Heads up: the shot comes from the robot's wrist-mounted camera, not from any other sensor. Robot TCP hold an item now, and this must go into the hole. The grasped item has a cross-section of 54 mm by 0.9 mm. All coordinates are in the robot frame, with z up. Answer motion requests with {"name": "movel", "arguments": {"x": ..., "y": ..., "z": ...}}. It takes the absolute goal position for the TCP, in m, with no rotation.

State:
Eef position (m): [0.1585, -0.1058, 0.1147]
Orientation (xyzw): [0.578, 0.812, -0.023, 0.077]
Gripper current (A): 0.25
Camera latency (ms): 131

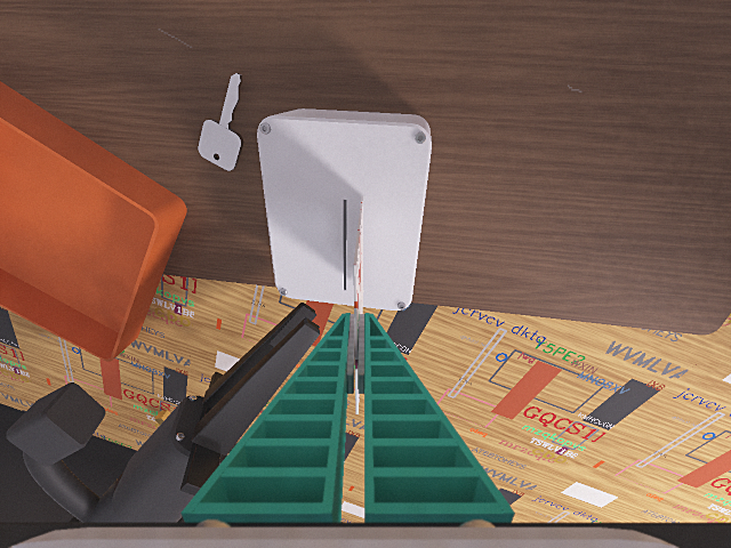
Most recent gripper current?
0.25 A

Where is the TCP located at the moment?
[0.1585, -0.1058, 0.1147]

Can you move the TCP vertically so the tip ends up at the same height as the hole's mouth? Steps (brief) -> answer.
Now at [0.1585, -0.1058, 0.1147]
Move by [0.0000, 0.0000, -0.0027]
x: 0.1585 + 0.0000 = 0.1585
y: -0.1058 + 0.0000 = -0.1058
z: 0.1147 - 0.0027 = 0.1120
So: {"name": "movel", "arguments": {"x": 0.1585, "y": -0.1058, "z": 0.1120}}
